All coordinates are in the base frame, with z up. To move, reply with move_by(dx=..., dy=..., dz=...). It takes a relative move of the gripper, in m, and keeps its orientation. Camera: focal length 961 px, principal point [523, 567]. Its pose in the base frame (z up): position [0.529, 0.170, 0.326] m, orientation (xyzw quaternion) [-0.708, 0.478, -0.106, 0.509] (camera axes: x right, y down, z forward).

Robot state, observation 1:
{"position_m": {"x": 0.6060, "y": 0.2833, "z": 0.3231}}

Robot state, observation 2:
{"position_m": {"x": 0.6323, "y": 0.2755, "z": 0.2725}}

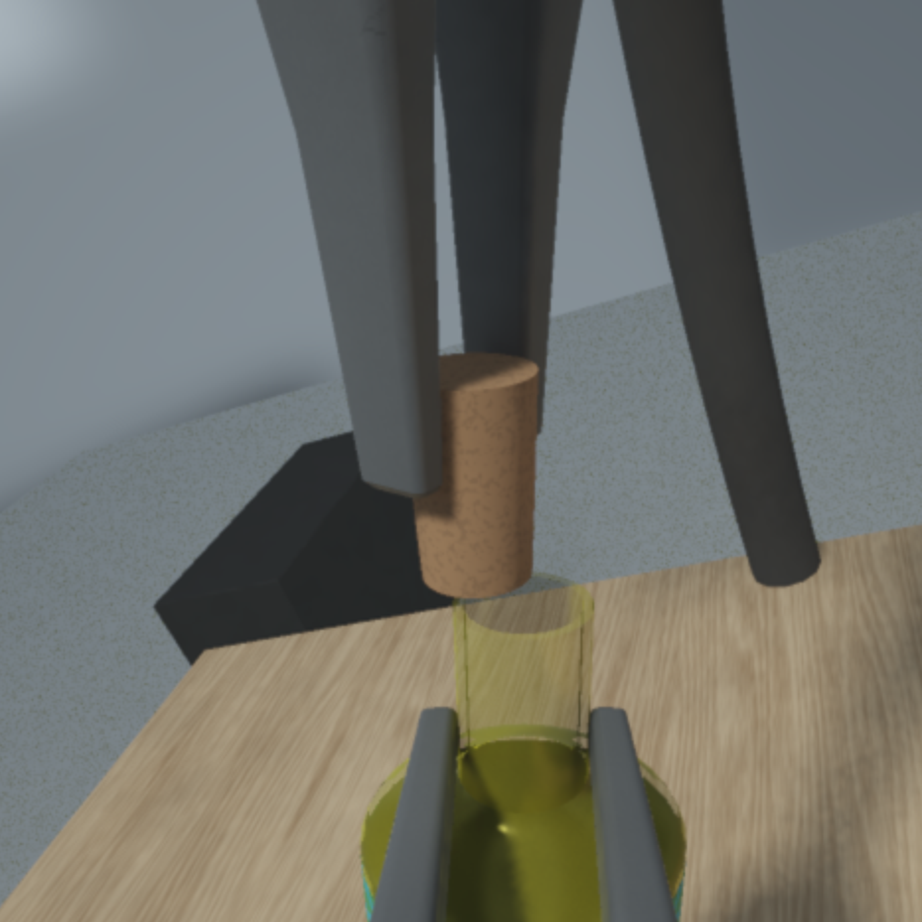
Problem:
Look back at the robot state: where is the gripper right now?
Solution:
{"x": 0.6323, "y": 0.2755, "z": 0.2725}

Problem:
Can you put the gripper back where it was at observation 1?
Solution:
move_by(dx=-0.0263, dy=0.0078, dz=0.0506)
